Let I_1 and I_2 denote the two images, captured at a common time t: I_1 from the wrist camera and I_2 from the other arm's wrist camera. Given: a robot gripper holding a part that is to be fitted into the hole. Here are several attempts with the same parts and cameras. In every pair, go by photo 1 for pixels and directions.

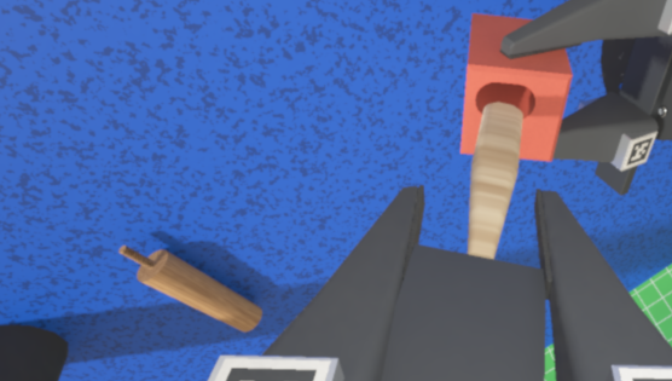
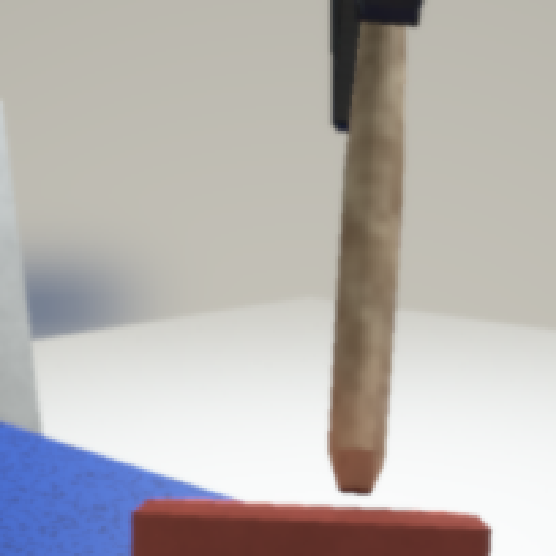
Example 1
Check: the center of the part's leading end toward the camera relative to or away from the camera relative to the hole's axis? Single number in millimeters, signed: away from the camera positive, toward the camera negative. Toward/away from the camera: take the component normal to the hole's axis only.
1.6
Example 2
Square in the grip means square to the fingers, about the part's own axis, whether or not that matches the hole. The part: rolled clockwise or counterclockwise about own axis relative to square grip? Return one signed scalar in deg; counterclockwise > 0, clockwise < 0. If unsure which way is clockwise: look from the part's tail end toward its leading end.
-8
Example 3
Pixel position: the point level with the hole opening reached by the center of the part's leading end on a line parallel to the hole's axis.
[504, 106]

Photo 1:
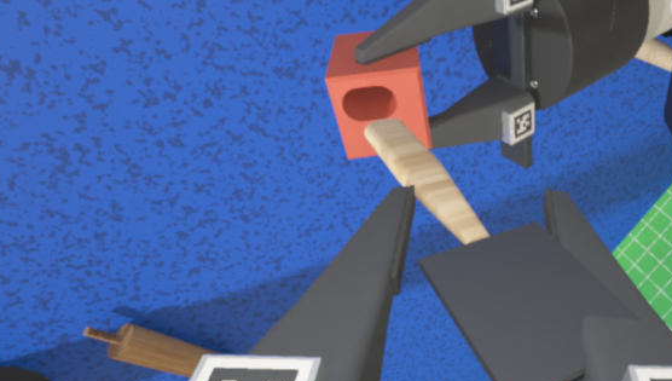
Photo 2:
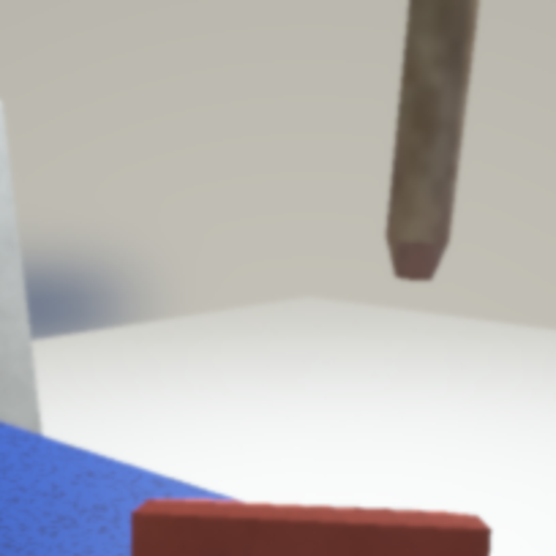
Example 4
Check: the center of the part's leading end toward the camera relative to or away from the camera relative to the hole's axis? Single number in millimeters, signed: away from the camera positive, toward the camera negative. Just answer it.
-4.6
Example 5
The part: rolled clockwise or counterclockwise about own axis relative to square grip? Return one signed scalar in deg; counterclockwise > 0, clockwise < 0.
2
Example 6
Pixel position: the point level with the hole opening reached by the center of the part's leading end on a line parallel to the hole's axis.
[381, 93]

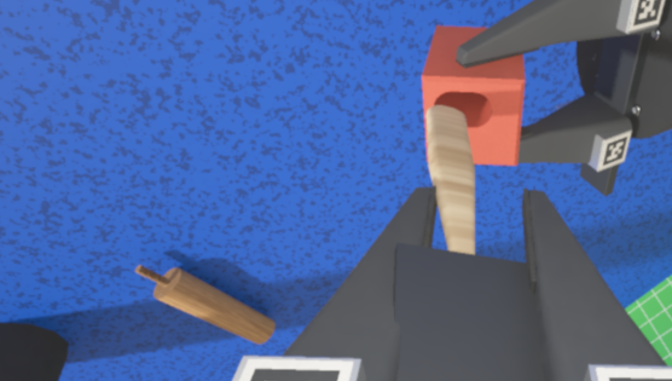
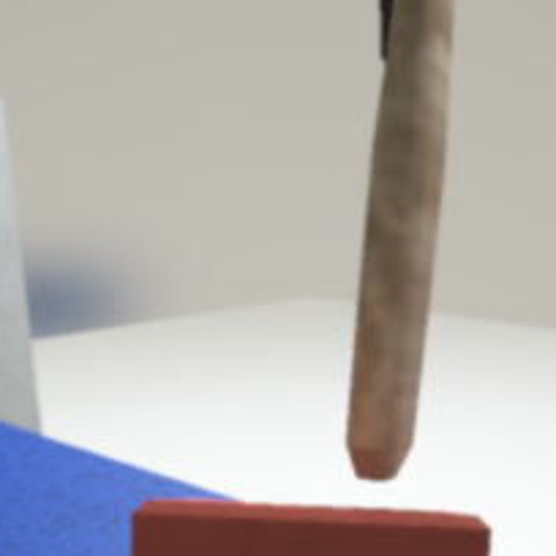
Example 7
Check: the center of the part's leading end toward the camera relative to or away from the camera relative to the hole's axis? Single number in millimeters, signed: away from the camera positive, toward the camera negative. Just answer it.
-0.1
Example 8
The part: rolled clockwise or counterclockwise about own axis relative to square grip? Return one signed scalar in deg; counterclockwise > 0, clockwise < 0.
-16
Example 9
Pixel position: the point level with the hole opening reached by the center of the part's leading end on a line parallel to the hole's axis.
[446, 106]
